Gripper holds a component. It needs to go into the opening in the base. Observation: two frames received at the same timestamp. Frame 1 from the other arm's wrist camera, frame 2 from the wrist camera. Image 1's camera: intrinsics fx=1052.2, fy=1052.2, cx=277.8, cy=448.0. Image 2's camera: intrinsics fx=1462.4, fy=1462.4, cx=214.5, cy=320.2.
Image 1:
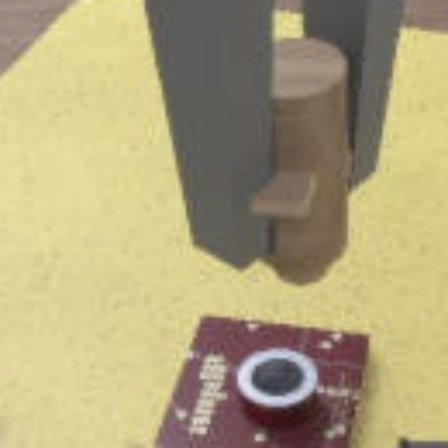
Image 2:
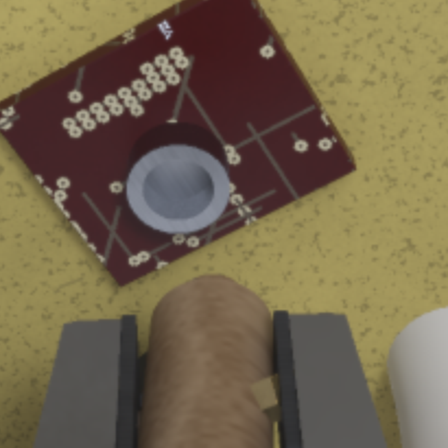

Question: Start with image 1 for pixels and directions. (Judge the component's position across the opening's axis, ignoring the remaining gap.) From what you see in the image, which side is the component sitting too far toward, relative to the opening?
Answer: The right
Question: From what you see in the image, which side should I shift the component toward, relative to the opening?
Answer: The left
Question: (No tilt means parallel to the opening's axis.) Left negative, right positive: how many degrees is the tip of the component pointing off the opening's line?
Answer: 1.9°
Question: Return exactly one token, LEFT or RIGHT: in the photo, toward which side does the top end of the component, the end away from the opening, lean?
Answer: LEFT
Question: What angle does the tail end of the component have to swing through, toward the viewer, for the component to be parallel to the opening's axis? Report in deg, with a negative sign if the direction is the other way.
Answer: -2.3
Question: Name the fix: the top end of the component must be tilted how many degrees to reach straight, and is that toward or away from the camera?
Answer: 2.3 degrees away from the camera
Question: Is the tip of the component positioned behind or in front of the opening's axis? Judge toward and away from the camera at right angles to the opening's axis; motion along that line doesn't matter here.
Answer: behind
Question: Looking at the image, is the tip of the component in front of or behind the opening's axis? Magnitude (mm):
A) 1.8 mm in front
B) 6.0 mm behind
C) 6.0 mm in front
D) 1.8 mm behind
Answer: D
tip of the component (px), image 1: [301, 267]
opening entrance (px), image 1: [277, 376]
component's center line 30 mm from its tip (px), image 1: [293, 115]
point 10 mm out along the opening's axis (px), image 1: [276, 337]
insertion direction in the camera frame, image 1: [0.02, 0.67, 0.75]
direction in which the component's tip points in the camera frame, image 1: [0.06, 0.63, 0.77]
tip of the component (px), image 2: [213, 302]
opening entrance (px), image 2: [178, 190]
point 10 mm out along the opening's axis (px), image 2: [178, 228]
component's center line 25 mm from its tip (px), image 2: [206, 426]
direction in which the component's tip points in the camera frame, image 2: [0.03, -0.61, 0.80]
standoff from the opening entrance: 24.4 mm
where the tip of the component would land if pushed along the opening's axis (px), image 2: [209, 203]
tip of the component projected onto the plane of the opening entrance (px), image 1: [302, 369]
